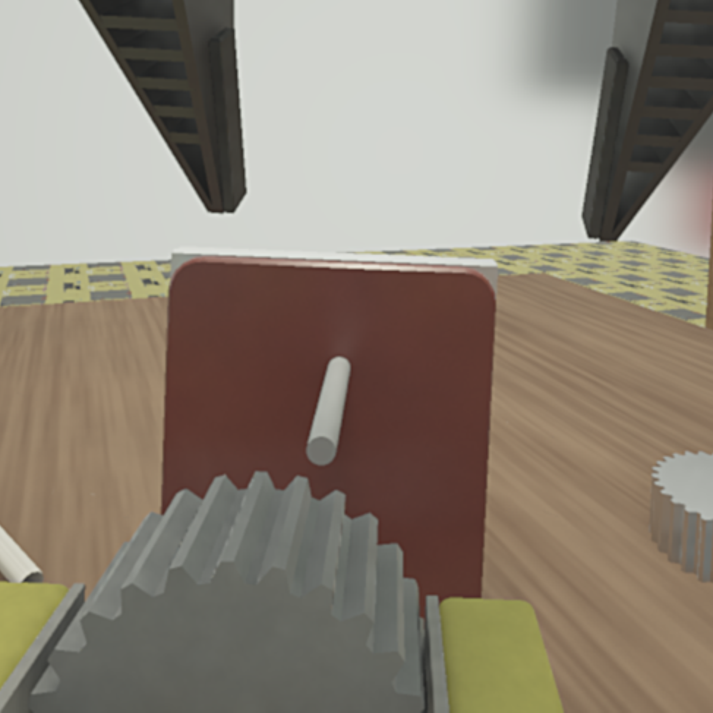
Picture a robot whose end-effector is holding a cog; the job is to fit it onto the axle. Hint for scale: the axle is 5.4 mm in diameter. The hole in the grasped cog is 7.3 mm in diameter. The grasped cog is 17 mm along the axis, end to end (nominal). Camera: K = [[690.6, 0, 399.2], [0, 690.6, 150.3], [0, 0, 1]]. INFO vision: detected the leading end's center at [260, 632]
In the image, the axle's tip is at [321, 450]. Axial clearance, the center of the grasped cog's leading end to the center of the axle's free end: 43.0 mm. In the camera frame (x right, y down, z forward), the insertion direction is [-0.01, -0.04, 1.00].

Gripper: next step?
Move the cog 2 mm right and 3 mm towards the camera. Then push it straight on.
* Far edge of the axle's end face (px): [317, 464]
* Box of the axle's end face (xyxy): [306, 436, 335, 464]
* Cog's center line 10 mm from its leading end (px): [242, 700]
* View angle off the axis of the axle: 26°
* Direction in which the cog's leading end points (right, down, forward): [-0.01, -0.03, 1.00]
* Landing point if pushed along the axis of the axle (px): [304, 462]
